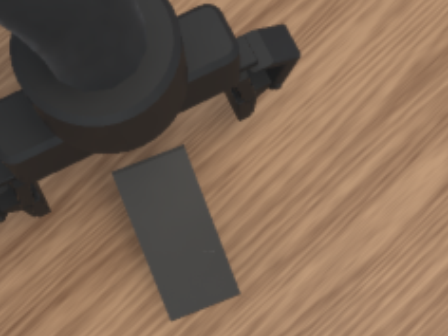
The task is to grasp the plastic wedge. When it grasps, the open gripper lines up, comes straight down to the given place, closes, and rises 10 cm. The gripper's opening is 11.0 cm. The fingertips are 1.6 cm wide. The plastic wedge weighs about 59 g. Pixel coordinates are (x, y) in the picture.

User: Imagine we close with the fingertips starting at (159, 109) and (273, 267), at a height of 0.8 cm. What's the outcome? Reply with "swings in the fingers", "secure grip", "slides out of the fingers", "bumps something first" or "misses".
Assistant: slides out of the fingers
